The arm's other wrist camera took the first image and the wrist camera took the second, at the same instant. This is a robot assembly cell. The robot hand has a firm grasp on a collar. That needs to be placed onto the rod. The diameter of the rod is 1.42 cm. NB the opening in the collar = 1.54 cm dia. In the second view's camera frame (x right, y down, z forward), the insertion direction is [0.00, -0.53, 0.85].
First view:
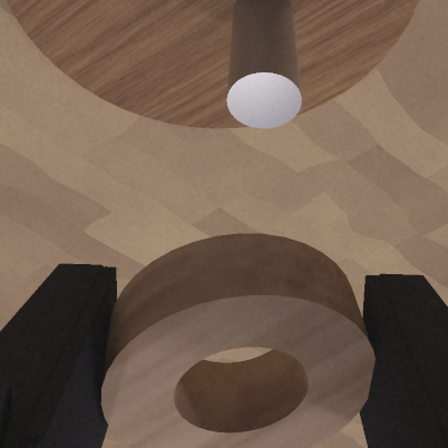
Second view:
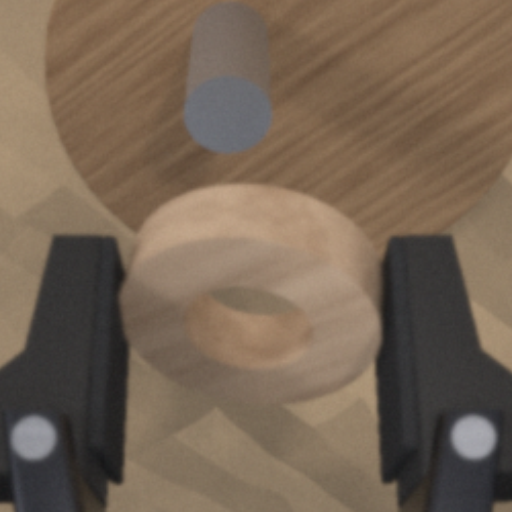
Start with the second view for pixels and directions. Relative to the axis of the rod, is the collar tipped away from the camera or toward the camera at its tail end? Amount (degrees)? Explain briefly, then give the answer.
If it were straight, the collar would be seen about 38° from end-on
It's seen about 49° from end-on
Its tail end leans 49 - 38 = 11° away from the camera, so its leading end points toward the camera
Final answer: 11° away
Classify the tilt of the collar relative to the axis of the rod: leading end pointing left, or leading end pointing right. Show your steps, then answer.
Leading end at [256, 275]
10 mm back along its center line: [246, 338]
If it were straight, that would be at [257, 329]
The difference has a component of 11.0 px left
At about 8.63 px/mm, that's 11.0 / 8.63 = 1.3 mm
Its tail end leans asin(1.3 / 10) = 7° that way, so its leading end points right
Final answer: Right
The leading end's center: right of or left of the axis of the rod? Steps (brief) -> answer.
Leading end at [256, 275], rod at [227, 115]
Gap along the axis ≈ 41.8 mm
Pushed straight on, it lands at [253, 112]
Its miss has a component of 25.9 px right
Scale that way ≈ 6.22 px/mm
Offset = 25.9 / 6.22 = 4.2 mm
Final answer: Right
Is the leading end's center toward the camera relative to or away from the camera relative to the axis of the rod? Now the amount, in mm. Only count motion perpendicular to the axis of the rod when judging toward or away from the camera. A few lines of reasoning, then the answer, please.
The second view: leading end at [256, 275], rod at [227, 115]
The first view: leading end at [234, 323], rod at [264, 101]
Let g be the gap along the axis, d the offset away from the second view's camera, and s the offset to the right in the second view
s ≈ 4.2 mm
In the second view it looks 19.6 mm out along the axis: 0.48 g + 0.88 d - 0.02 s = 19.6
In the first view it looks 28.1 mm out along the axis: 0.67 g - 0.74 d - 0.04 s = 28.1
Solving: g = 41.7 mm, d = -0.4 mm
Final answer: 0.4 mm toward
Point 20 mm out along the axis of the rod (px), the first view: [265, 185]
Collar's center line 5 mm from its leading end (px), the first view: [238, 360]
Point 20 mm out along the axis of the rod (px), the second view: [225, 183]
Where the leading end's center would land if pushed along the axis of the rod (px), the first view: [242, 103]
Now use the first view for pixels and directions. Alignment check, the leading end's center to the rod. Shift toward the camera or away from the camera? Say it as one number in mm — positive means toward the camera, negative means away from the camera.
0.4
